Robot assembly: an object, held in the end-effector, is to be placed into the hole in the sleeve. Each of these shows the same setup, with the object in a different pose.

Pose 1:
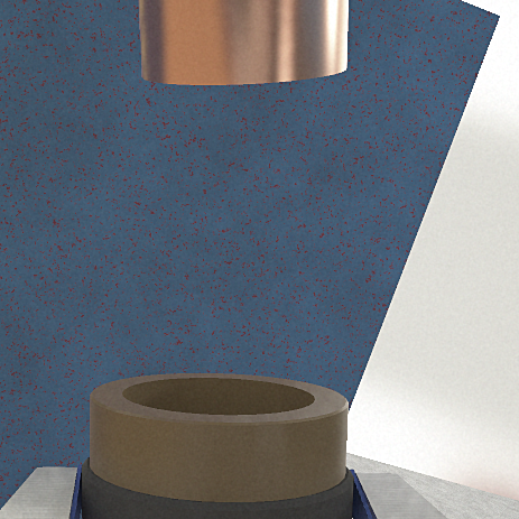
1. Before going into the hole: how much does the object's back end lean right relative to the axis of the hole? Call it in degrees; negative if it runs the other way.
-2
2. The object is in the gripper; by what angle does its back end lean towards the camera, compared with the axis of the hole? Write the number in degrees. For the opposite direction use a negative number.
14
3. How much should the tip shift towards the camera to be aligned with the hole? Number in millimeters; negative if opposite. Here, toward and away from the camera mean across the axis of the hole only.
-4.1
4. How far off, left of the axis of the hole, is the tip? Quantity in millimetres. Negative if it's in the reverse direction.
-3.1
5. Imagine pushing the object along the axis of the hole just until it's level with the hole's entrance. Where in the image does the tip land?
(234, 399)

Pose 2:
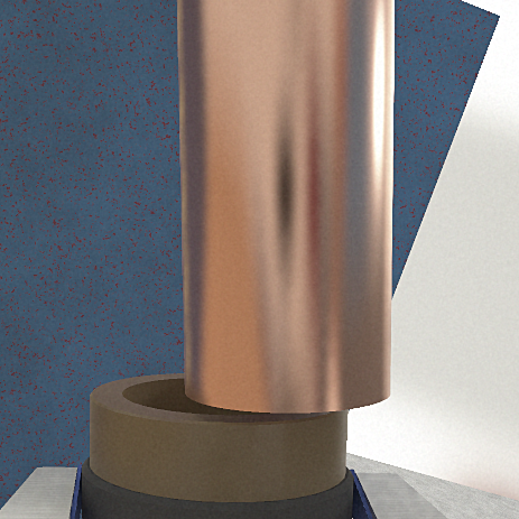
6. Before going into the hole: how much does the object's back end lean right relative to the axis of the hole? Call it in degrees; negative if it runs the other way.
-2
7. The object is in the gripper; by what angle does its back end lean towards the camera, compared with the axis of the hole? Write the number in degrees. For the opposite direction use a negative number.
1
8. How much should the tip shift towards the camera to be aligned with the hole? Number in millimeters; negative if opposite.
-10.3
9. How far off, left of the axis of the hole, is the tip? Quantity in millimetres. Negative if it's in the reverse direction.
-12.2
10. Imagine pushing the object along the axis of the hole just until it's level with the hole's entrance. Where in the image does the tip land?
(285, 408)

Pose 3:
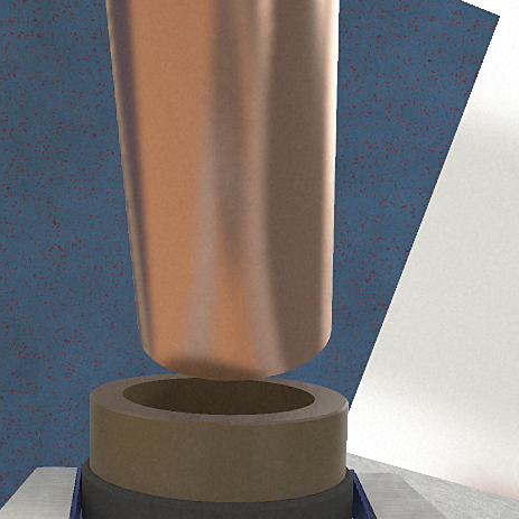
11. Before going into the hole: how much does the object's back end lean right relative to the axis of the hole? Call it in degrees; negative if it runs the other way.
-3
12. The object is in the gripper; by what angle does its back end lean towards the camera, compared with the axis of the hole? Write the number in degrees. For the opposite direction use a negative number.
24
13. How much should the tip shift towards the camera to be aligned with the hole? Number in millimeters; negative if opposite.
-0.4
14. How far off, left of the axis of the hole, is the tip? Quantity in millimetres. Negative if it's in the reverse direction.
-2.7
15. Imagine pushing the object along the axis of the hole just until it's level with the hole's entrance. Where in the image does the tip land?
(231, 395)

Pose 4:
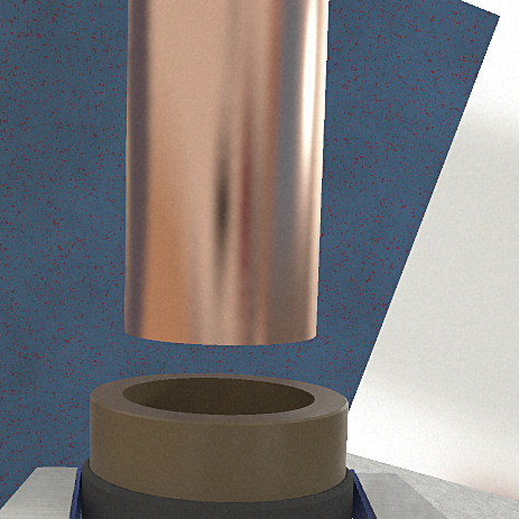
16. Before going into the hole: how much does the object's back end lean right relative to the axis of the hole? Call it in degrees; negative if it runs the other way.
0
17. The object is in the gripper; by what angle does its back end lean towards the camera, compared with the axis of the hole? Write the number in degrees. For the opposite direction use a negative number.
0
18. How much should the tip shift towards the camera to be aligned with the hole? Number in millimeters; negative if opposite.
0.0
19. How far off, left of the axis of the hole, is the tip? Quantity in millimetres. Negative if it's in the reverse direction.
0.0
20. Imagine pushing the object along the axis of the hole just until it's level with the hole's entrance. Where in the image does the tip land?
(217, 394)

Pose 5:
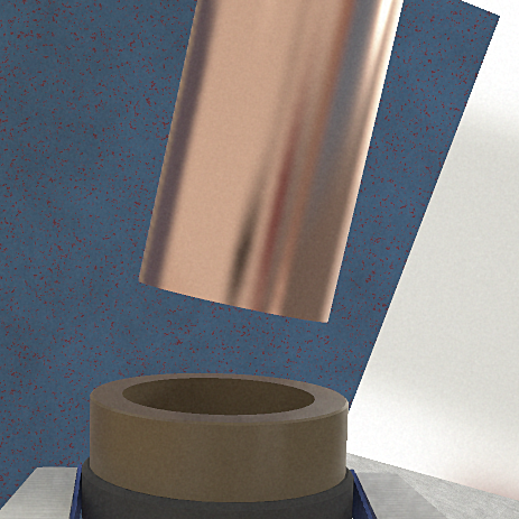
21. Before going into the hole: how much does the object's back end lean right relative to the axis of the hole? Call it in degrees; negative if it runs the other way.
11
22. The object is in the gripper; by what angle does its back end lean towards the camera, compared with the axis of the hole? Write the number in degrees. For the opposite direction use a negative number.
-3
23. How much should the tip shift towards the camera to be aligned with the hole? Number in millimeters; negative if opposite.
-1.0
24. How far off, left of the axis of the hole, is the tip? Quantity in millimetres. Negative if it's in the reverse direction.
-2.2
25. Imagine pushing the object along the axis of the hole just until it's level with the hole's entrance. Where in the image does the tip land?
(229, 396)

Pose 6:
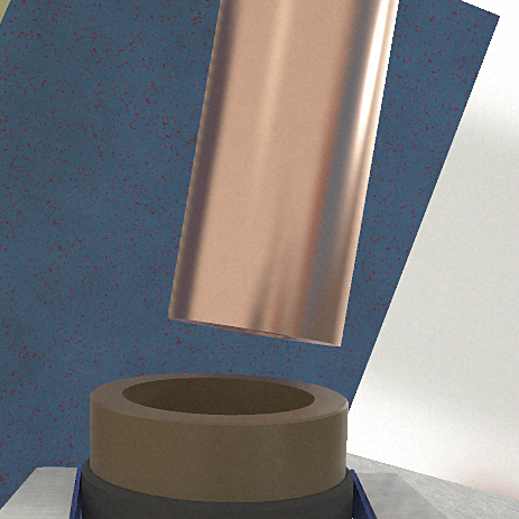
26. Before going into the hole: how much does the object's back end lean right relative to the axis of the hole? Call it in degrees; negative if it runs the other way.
8
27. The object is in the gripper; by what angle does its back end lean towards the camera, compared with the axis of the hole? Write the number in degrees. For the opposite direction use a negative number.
-9
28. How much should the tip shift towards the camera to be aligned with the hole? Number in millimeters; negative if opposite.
17.5
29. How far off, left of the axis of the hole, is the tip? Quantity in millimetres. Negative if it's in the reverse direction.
-6.5
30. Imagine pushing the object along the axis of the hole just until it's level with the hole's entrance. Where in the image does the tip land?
(251, 379)

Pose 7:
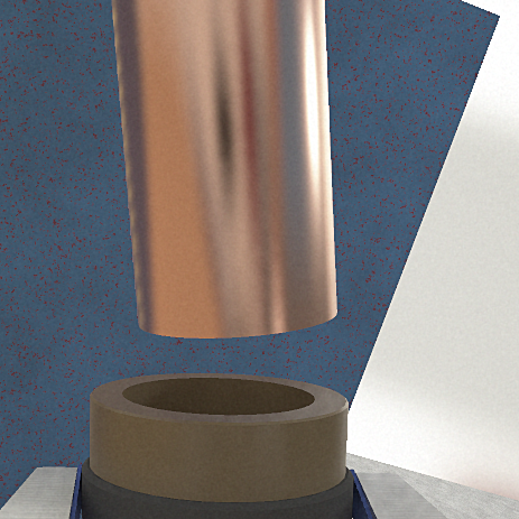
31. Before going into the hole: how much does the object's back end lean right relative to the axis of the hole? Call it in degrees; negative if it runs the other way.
-5
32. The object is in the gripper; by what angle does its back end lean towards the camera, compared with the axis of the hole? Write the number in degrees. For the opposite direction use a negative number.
4
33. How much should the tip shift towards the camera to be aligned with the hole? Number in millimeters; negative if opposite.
-5.5
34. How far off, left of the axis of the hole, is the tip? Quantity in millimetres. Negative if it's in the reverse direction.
-3.1
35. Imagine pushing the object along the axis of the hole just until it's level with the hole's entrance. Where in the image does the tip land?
(234, 400)

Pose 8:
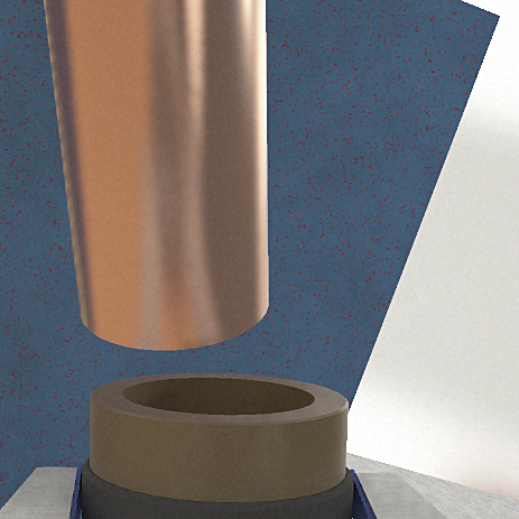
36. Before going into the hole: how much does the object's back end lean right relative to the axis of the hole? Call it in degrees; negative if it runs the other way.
-4
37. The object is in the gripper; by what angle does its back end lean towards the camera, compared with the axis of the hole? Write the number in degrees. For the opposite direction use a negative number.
21
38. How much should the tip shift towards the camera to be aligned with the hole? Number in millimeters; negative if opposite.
1.6
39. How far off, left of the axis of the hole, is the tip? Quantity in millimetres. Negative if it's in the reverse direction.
8.6
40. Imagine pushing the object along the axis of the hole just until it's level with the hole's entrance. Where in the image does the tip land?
(172, 391)
